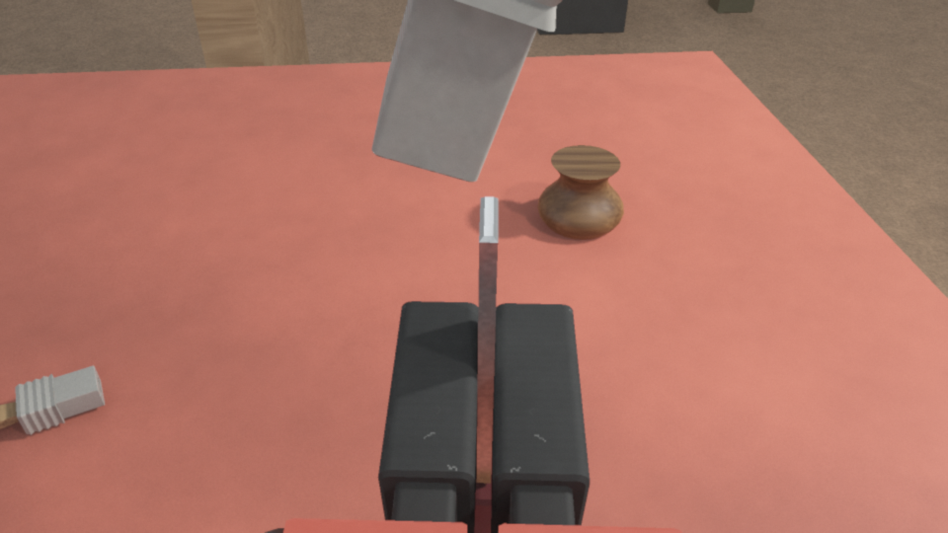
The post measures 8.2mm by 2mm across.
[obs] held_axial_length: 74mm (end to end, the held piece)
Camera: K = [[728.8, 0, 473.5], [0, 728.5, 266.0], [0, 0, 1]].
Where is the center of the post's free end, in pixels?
(489, 215)

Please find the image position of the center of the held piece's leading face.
(428, 127)

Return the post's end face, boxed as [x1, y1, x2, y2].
[483, 196, 493, 235]

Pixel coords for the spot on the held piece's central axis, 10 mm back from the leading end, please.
(459, 32)

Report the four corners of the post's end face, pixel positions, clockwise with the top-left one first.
(484, 196), (493, 196), (493, 235), (483, 235)

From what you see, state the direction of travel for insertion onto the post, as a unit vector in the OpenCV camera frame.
[0.00, 0.78, 0.63]

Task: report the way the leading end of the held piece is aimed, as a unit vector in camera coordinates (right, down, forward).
[-0.32, 0.74, 0.60]

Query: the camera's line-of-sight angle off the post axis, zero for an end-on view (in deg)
54.9 degrees

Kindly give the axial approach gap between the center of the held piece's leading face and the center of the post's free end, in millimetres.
10.4 mm

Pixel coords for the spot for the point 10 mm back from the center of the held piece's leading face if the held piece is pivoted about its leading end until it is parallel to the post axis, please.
(424, 26)

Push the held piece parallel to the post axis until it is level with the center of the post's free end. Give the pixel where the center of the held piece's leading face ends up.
(431, 214)

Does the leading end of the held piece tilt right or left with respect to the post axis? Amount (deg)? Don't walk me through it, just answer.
Left, 18.4 degrees

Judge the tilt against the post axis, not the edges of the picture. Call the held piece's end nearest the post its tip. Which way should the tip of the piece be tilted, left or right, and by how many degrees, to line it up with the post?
Right, 18.4 degrees

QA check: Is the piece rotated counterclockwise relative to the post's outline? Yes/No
Yes

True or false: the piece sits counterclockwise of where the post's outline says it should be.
True.

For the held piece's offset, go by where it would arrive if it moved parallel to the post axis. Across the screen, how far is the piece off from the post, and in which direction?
6.1 mm to the left

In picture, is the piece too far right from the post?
No

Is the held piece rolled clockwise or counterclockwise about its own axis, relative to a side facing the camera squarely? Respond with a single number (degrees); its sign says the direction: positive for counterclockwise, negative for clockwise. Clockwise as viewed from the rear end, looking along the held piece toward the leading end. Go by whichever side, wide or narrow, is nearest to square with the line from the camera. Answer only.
+6.2
